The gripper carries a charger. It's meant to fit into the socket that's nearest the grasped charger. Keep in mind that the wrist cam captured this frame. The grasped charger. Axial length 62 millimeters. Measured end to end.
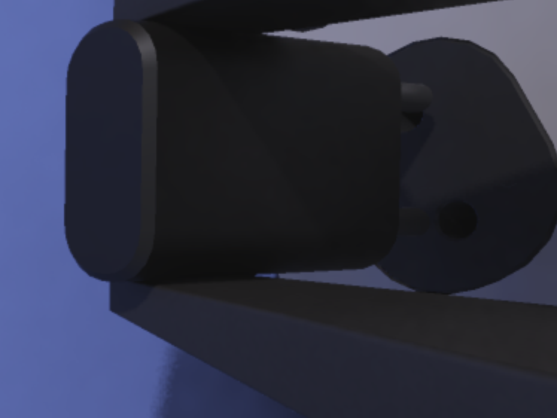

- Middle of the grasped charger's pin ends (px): (418, 160)
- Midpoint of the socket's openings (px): (428, 165)
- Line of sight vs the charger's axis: 30 deg
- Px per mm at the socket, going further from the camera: 6.4
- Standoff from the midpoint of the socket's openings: 4 mm
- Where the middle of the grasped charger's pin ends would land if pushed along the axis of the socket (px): (436, 161)
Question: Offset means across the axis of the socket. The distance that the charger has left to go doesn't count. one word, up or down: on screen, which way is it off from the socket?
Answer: up
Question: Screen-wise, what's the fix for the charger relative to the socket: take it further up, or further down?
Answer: Take it further down on the screen.
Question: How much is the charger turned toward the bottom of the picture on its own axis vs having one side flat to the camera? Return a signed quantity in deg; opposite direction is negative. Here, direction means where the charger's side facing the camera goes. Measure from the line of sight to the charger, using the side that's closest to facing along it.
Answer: -3
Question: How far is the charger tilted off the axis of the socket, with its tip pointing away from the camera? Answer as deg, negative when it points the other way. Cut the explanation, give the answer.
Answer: +8
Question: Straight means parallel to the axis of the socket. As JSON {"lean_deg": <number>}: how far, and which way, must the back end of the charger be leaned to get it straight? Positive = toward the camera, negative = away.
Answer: {"lean_deg": -8}
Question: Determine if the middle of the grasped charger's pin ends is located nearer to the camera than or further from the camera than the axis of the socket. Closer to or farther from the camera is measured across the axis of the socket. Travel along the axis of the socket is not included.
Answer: Nearer
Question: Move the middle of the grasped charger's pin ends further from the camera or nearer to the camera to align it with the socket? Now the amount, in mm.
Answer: Further, 1 mm
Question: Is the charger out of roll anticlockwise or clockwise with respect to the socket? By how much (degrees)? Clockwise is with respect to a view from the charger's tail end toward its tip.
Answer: Clockwise, 28 deg
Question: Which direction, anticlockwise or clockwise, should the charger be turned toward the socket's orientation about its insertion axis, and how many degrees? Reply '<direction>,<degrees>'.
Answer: anticlockwise,28
